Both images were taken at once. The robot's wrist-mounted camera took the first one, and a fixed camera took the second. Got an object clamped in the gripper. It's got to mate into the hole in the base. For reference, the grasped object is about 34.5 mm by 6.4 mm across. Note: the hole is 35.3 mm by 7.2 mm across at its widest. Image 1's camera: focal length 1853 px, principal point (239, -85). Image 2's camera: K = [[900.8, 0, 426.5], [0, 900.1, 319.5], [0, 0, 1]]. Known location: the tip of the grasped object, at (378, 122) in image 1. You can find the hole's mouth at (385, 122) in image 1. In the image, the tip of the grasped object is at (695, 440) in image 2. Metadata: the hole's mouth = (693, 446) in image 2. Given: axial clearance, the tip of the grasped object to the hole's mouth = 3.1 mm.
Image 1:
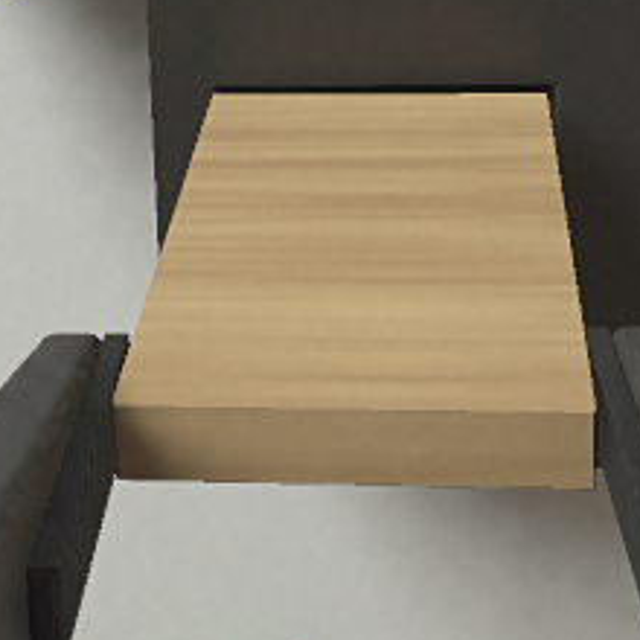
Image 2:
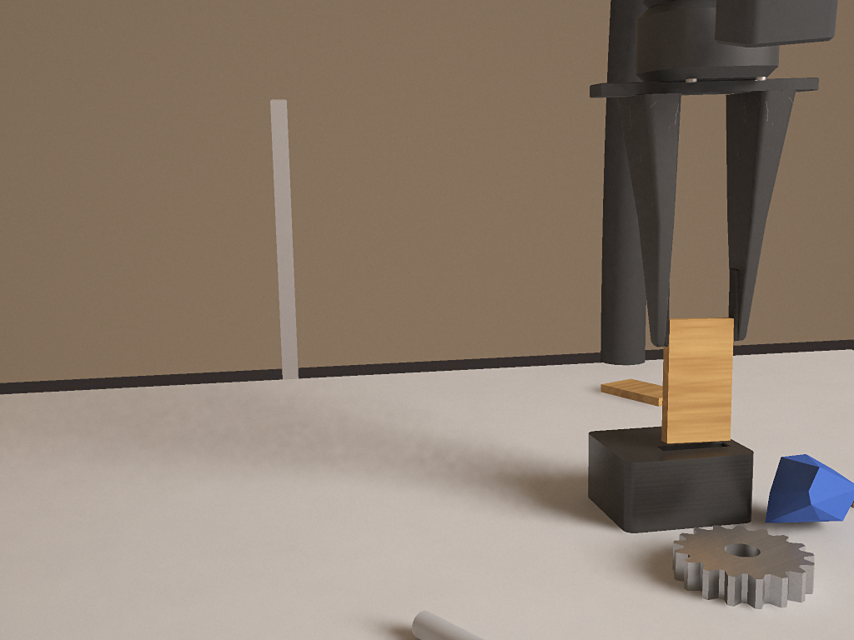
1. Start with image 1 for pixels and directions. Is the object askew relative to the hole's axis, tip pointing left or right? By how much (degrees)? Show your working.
Tip at (378, 122)
50 mm back along its center line: (358, 358)
If it were straight, that would be at (374, 330)
The difference has a component of 15.4 px left
At about 12.84 px/mm, that's 15.4 / 12.84 = 1.2 mm
Its tail end leans asin(1.2 / 50) = 1° that way, so its tip points right
Answer: 1° right
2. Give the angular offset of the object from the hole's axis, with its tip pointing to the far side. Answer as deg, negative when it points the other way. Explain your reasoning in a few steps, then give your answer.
If it were straight, the object would be seen about 19° from end-on
It's seen about 22° from end-on
Its tail end leans 22 - 19 = 3° to the far side, so its tip points to the near side
Answer: -3
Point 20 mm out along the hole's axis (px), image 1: (385, 190)
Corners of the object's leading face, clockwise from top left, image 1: (213, 94), (546, 92), (546, 151), (215, 151)
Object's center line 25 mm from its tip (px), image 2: (697, 392)
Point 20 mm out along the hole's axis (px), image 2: (694, 408)
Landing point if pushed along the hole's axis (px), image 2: (695, 446)
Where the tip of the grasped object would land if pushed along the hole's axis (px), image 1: (379, 112)
